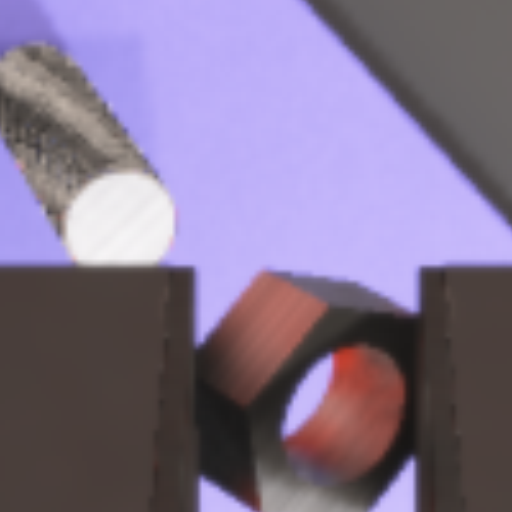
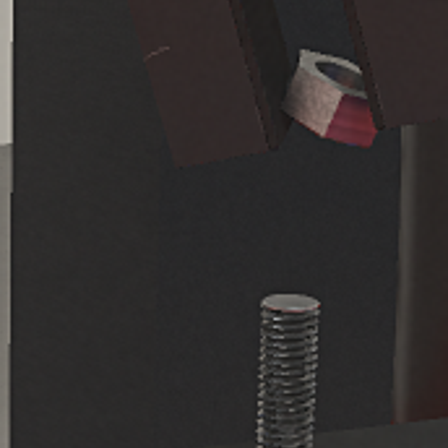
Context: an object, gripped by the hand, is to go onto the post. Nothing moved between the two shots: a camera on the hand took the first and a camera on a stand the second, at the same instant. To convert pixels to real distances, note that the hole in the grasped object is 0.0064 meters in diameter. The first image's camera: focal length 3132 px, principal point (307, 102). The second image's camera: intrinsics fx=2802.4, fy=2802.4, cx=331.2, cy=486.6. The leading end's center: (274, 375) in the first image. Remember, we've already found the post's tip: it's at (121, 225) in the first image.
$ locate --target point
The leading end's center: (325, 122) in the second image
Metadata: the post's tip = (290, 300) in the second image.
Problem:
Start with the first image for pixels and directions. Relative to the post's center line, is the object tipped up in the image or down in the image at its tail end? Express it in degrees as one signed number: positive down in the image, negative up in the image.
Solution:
3

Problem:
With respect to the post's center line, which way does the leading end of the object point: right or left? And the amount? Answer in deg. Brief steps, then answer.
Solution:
Leading end at (274, 375)
10 mm back along its center line: (415, 459)
If it were straight, that would be at (335, 463)
The difference has a component of 85.7 px right
At about 23.36 px/mm, that's 85.7 / 23.36 = 3.7 mm
Its tail end leans asin(3.7 / 10) = 22° that way, so its leading end points left
Answer: left, 22°

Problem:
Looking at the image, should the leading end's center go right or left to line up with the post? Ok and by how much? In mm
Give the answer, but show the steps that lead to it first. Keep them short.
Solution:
Leading end at (274, 375), post at (121, 225)
Gap along the axis ≈ 18.8 mm
Pushed straight on, it lands at (179, 239)
Its miss has a component of 58.6 px right
Scale that way ≈ 19.87 px/mm
Offset = 58.6 / 19.87 = 2.9 mm
Answer: left, 2.9 mm
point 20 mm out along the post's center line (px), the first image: (215, 371)
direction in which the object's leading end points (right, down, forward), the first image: [-0.60, -0.28, 0.75]
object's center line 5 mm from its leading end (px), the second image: (344, 77)
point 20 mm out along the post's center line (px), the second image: (298, 105)
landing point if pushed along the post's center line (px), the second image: (316, 305)
